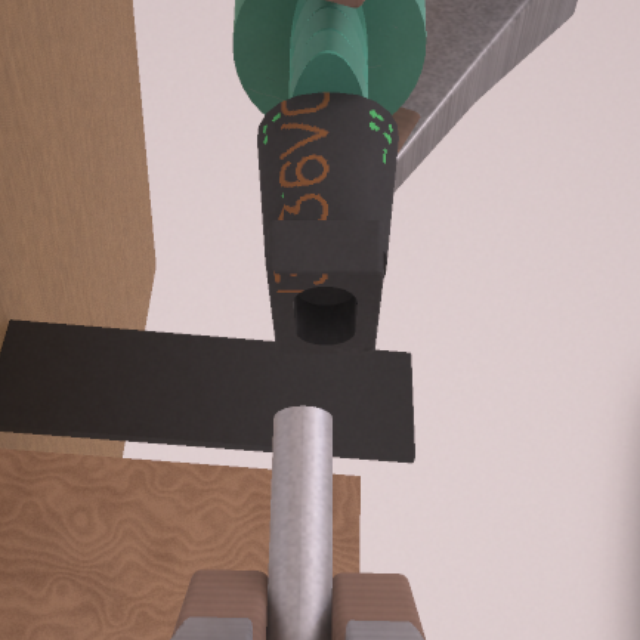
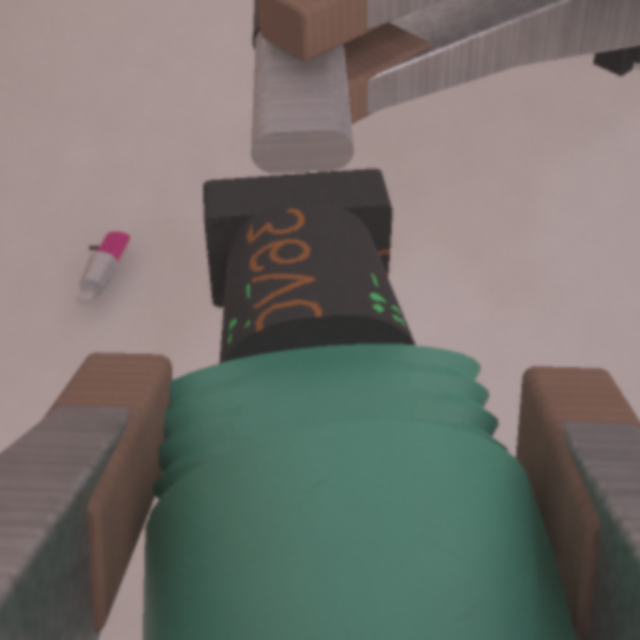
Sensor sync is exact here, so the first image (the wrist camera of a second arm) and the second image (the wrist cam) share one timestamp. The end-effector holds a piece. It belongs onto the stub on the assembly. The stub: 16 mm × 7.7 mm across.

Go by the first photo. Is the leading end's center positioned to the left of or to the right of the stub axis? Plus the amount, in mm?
2.9 mm right
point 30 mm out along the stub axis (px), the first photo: [306, 252]
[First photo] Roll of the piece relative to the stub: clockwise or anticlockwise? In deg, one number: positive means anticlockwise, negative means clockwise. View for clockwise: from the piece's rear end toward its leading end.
-2
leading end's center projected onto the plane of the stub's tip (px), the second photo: [292, 137]
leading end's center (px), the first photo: [325, 317]
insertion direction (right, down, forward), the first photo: [-0.02, 0.92, -0.39]
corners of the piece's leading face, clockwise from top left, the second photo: [201, 178], [382, 166], [377, 254], [210, 267]
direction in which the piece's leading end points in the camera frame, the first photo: [-0.02, 0.95, -0.30]
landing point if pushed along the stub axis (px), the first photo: [324, 438]
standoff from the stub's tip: 19.5 mm
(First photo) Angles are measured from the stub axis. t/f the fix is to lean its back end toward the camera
false
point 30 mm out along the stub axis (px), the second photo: [306, 286]
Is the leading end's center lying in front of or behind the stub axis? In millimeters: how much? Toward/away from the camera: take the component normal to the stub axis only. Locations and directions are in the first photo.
1.4 mm behind
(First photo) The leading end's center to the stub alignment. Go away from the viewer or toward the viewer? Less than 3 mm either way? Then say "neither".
neither
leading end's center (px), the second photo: [294, 218]
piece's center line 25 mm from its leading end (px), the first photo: [327, 173]
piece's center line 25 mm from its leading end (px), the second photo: [315, 353]
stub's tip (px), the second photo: [302, 152]
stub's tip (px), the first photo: [302, 433]
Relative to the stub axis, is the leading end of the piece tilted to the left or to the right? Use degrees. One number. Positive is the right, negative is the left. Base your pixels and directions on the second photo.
-5
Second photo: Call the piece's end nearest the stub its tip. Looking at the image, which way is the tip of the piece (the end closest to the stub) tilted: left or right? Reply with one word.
left
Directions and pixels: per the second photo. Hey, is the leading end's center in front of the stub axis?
yes
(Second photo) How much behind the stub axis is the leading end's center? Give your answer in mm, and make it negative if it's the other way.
-2.9
